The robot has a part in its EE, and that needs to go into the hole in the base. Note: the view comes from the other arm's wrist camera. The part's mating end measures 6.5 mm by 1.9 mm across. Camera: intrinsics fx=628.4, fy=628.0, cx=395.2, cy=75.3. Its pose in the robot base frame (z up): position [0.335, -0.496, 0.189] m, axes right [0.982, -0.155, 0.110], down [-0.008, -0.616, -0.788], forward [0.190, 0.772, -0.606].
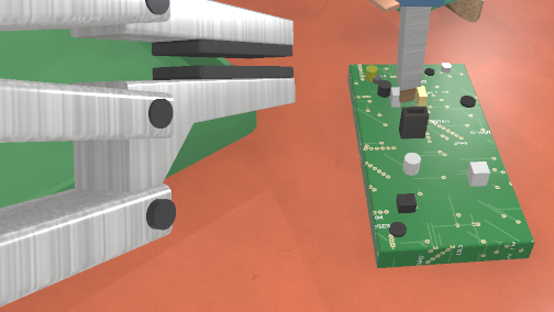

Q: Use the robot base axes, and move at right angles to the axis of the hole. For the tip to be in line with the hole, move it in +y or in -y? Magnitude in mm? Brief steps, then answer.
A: Move right ≈ 4.3 mm, along [0.96, -0.28, 0.00]
Move away from the camera ≈ -4.6 mm, along [0.28, 0.96, 0.00]
y: 4.3 × -0.28 + -4.6 × 0.96 = -5.6 mm
=> 5.6 mm -y

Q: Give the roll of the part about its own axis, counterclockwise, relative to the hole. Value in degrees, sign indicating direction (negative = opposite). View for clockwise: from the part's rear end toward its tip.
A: +7

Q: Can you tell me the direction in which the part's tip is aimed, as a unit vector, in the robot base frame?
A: [0.10, 0.23, -0.97]

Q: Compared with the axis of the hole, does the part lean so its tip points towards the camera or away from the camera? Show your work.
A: If it were straight, the part would be seen about 51° from end-on
It's seen about 36° from end-on
Its rear end leans 51 - 36 = 15° towards the camera, so its tip points away from the camera
=> Away

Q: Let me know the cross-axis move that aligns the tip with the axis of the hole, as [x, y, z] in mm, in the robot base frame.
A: [2.8, -5.6, 0.0]

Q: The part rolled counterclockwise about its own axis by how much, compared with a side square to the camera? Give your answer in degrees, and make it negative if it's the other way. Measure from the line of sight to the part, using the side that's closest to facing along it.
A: +19

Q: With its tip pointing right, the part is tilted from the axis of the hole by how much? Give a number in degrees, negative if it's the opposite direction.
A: +2

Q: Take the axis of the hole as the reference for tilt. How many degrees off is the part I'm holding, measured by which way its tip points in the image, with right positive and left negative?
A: 2°

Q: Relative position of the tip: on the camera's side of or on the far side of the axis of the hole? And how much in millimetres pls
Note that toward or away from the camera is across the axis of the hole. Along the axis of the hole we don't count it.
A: 4.6 mm to the far side
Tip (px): [406, 100]
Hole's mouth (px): [415, 110]
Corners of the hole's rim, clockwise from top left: [406, 108], [423, 108], [424, 112], [407, 112]
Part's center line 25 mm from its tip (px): [410, 61]
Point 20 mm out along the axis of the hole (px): [422, 71]
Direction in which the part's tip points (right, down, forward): [-0.04, 0.62, 0.79]

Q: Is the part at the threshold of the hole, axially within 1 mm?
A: Yes
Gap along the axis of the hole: 1.0 mm
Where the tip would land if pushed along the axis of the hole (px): [406, 101]
